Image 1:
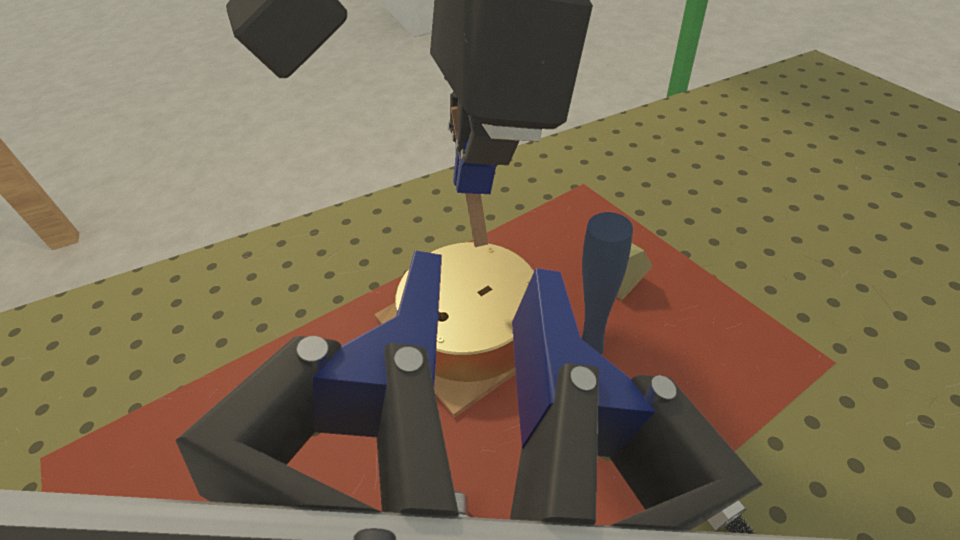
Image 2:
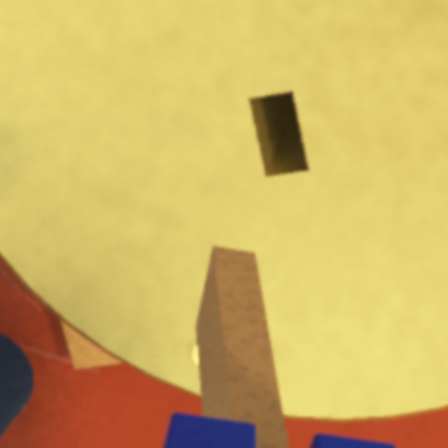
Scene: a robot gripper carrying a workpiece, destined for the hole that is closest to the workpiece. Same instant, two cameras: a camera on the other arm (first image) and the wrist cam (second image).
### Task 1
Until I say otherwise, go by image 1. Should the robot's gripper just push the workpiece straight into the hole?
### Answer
Not yet. Tilt the workpiece's back end 3.4° right and 11.3° towards the camera, pivoting on its tip. Roll it 23.8° counterclockwise, as seen from its back end. Then guide it straight in.
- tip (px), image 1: [481, 244]
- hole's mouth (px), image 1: [484, 290]
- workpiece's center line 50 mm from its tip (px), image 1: [469, 170]
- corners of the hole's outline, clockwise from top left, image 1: [476, 292], [488, 285], [492, 289], [481, 296]
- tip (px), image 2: [224, 290]
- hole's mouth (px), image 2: [278, 135]
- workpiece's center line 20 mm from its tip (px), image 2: [238, 394]
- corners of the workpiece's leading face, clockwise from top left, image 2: [212, 245], [255, 252], [236, 333], [195, 327]
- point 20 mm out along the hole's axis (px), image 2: [255, 197]
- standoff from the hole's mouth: 43 mm
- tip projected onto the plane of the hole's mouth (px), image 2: [280, 138]
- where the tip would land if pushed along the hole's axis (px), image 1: [485, 290]

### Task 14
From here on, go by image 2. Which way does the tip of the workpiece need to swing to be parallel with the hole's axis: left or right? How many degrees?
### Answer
right, 11.5°

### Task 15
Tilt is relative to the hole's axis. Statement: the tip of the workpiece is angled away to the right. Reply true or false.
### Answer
false

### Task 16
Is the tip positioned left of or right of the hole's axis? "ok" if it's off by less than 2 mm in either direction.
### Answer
ok
